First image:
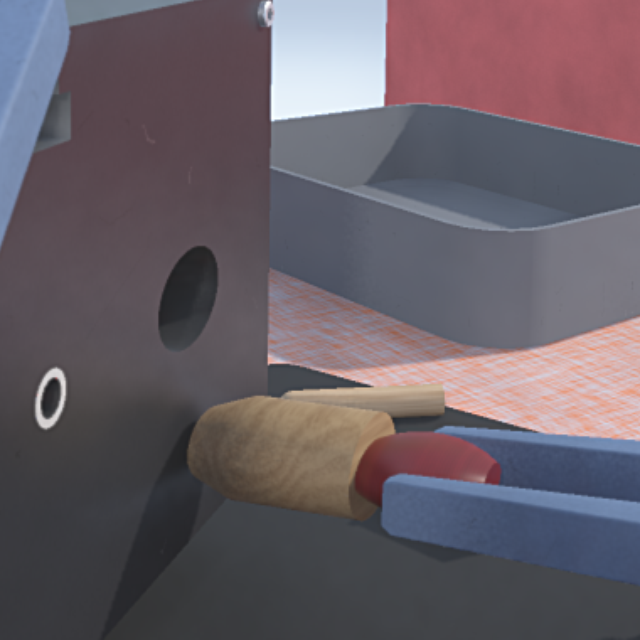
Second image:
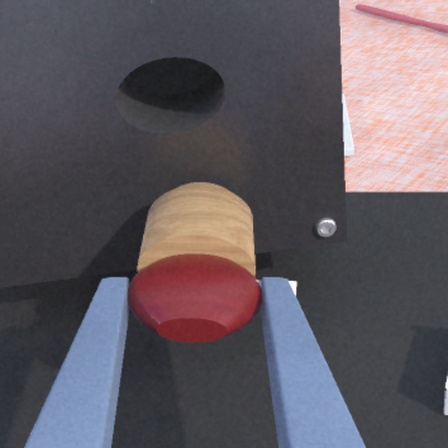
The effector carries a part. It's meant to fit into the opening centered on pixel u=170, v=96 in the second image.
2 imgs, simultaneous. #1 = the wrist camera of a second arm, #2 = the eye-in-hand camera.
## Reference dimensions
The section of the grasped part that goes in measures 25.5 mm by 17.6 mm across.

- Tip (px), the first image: (209, 441)
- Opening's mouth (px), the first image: (189, 297)
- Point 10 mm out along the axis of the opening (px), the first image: (242, 304)
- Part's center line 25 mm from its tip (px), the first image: (339, 460)
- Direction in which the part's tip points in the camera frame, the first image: [-0.95, -0.04, 0.31]
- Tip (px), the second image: (201, 204)
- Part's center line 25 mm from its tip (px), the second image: (197, 255)
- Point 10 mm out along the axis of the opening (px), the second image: (169, 112)
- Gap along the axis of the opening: 2.8 mm
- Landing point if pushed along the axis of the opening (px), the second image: (201, 199)
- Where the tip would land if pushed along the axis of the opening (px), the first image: (195, 439)

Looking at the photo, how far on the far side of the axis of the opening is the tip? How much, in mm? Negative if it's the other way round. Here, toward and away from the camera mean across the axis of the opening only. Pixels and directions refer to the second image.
26.5

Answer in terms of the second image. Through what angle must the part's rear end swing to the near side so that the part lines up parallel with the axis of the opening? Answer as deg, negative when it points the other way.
-0.8

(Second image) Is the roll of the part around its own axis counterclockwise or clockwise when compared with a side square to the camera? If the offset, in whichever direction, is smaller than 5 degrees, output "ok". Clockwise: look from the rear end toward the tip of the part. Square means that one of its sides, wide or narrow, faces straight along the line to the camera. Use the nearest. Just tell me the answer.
ok

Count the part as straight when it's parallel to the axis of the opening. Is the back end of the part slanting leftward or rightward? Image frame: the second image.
It slants leftward.

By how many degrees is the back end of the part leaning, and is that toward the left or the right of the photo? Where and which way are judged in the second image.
2.5°, toward the left.

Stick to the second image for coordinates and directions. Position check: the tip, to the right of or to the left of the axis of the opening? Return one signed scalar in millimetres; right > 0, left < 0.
7.8

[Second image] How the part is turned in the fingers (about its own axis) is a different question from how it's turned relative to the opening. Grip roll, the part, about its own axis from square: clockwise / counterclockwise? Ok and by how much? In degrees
0.0 degrees

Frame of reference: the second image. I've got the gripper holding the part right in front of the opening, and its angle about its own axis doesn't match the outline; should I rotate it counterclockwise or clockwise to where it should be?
Rotate it 8.9° counterclockwise.

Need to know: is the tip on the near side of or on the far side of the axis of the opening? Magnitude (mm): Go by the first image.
13.4 mm to the far side
